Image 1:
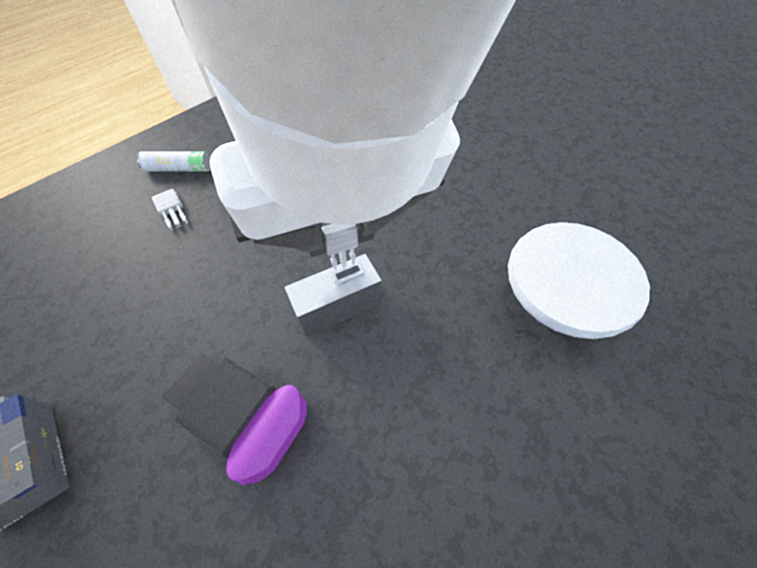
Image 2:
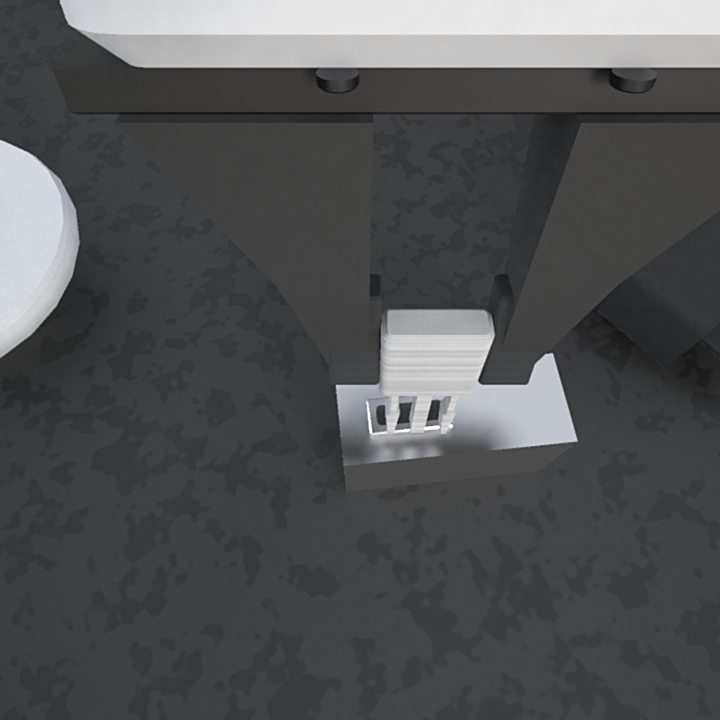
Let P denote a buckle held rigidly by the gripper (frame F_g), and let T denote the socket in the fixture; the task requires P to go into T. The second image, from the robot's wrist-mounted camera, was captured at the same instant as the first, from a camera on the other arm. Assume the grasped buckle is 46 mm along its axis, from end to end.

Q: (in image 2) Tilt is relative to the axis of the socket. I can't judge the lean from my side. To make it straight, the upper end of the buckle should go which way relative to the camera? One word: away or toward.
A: toward

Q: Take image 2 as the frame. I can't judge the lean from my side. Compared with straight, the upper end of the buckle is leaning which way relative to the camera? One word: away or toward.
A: away

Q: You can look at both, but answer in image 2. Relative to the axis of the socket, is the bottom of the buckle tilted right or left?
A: right

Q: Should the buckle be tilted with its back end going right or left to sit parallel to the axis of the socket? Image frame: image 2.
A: right

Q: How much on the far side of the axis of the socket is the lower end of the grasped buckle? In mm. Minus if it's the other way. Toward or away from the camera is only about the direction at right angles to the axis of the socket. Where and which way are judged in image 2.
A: -4.2

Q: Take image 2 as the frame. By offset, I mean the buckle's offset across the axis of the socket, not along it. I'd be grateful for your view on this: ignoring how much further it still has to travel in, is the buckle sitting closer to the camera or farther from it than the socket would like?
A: closer

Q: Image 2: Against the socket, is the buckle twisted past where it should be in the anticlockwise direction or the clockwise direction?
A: clockwise

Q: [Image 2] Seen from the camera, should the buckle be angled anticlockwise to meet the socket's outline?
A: Yes
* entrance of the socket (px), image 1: [347, 272]
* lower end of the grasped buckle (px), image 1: [343, 264]
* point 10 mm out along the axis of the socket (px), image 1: [346, 264]
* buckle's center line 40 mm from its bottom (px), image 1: [339, 232]
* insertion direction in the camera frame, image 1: [0.02, 0.53, 0.85]
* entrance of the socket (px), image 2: [409, 412]
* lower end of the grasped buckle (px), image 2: [416, 425]
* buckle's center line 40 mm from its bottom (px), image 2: [434, 340]
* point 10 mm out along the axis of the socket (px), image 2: [413, 398]
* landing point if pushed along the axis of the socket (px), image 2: [415, 429]
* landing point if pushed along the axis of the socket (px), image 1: [344, 267]

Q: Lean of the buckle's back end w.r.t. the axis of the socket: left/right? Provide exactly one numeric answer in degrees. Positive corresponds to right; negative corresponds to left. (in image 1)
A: 1

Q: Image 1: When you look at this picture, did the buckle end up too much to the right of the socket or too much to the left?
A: left

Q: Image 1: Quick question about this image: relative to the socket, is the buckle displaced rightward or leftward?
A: It's displaced leftward.
